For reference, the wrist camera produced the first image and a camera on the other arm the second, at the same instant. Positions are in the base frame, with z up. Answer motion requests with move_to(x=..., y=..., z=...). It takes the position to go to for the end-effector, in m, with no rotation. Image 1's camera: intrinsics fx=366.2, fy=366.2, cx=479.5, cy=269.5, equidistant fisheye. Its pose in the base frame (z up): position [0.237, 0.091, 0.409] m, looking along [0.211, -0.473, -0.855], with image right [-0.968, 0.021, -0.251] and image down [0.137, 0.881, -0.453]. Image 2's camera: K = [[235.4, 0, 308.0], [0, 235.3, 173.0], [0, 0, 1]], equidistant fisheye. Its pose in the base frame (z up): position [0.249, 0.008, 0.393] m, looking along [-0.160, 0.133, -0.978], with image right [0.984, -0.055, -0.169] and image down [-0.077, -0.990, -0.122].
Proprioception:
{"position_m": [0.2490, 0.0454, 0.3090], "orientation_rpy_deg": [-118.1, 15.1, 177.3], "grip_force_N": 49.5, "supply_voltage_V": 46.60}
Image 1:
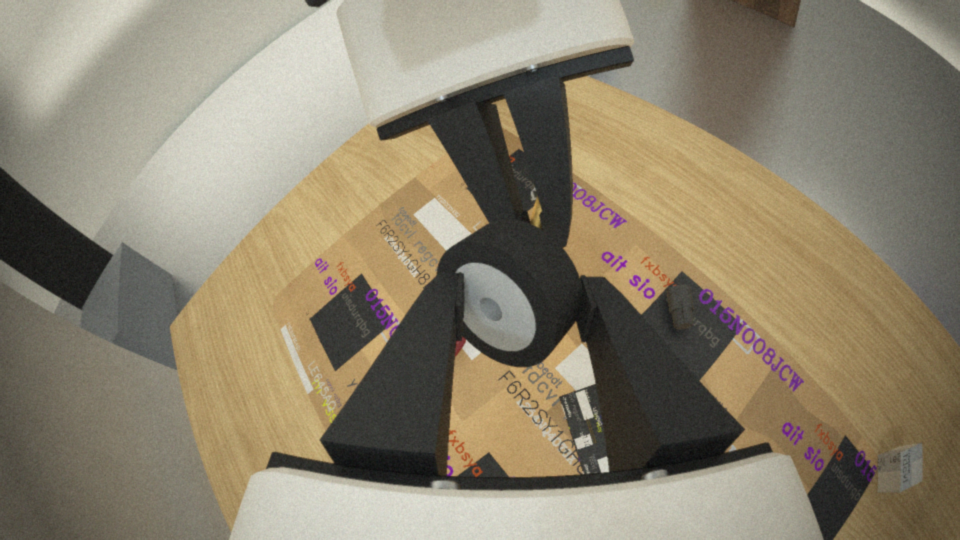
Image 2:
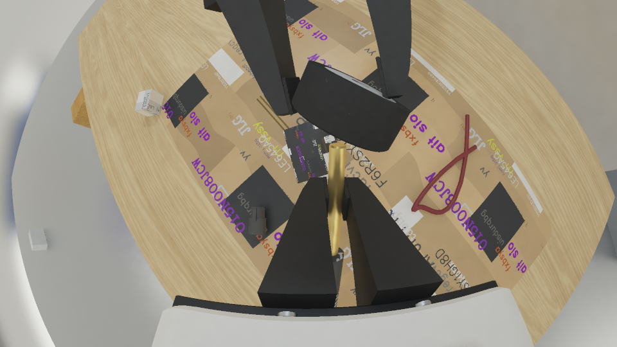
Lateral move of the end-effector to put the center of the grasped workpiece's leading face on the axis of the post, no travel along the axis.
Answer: move_to(x=0.2480, y=0.0450, z=0.3099)
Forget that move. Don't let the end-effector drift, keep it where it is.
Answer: move_to(x=0.2490, y=0.0454, z=0.3090)
